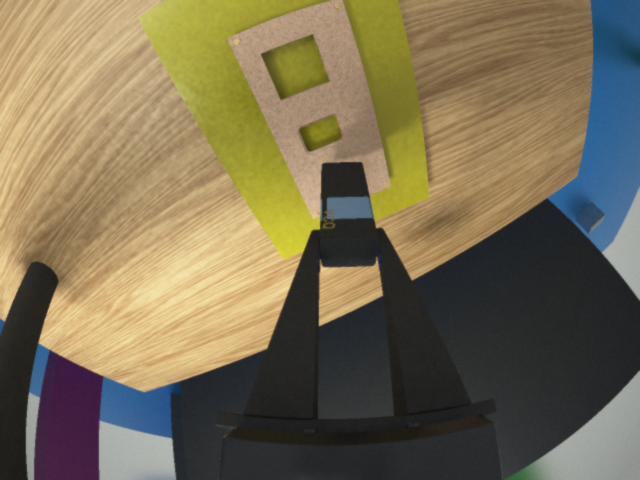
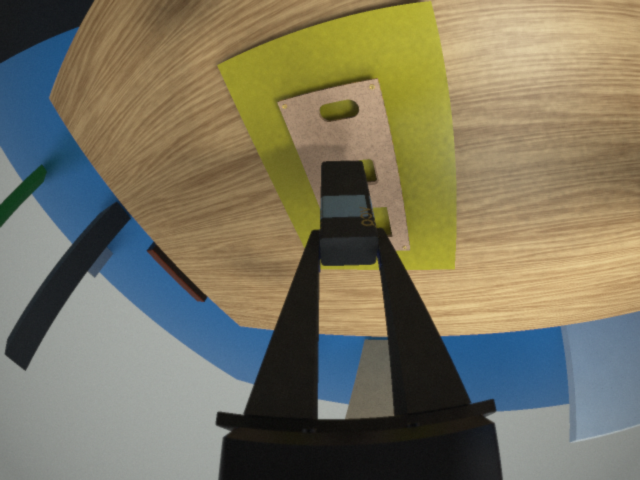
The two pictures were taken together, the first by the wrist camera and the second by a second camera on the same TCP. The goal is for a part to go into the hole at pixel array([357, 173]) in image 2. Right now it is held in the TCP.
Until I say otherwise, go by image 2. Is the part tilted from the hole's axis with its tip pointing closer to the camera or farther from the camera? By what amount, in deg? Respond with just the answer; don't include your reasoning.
6° farther
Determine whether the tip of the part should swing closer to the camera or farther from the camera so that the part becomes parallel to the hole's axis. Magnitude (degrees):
6° closer
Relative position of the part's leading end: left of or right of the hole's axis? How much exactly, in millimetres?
11.6 mm left
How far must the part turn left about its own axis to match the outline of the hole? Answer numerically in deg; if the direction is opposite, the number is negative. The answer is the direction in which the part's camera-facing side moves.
+15
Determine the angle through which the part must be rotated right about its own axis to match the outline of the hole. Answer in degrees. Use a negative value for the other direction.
-15
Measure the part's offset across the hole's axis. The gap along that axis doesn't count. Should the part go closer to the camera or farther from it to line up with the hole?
Farther
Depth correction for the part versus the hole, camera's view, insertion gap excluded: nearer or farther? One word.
farther
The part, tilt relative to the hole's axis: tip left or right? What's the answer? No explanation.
left
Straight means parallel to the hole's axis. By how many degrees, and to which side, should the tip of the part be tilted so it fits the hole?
14° to the right
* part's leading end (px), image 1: (342, 174)
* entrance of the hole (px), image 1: (322, 134)
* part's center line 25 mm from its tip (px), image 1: (344, 193)
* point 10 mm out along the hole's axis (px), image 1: (325, 138)
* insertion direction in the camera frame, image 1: [-0.25, -0.66, 0.71]
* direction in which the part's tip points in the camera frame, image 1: [0.01, -0.71, 0.71]
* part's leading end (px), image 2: (342, 173)
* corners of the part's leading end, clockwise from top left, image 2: (321, 161), (363, 160), (362, 185), (322, 186)
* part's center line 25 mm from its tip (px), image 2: (344, 191)
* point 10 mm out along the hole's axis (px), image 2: (355, 179)
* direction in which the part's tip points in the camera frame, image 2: [0.01, -0.71, 0.71]
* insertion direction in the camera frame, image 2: [0.28, -0.71, 0.65]
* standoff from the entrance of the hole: 35.8 mm
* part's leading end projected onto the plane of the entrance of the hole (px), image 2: (351, 152)
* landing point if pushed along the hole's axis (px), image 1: (329, 155)
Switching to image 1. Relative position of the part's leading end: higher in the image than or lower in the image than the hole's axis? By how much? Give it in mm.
21.0 mm lower
